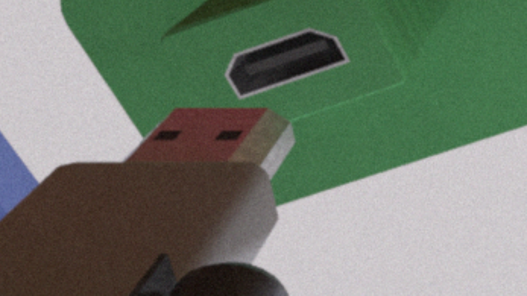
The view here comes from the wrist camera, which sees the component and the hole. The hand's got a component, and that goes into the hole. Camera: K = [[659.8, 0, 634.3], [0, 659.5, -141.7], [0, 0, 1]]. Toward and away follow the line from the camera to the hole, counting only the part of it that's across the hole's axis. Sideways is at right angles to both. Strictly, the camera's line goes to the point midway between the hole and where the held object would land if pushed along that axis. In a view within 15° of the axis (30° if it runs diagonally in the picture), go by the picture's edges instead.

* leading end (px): [227, 123]
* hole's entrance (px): [283, 60]
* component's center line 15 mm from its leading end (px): [125, 247]
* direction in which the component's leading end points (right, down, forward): [0.00, -0.33, 0.94]
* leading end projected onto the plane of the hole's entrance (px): [283, 60]
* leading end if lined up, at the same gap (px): [227, 123]
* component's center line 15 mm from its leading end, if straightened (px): [125, 239]

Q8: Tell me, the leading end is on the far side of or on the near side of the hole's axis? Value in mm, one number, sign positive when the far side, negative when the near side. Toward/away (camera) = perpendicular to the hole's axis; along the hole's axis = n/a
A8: 0

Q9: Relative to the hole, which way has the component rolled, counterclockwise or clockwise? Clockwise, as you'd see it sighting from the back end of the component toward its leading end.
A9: clockwise

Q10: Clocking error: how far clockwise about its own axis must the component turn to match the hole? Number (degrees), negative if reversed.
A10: -20

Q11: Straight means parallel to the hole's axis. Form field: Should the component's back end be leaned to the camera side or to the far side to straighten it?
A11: The back end should be leaned 3° to the camera side.

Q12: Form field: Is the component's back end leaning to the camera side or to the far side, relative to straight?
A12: The back end leans 3° to the far side.
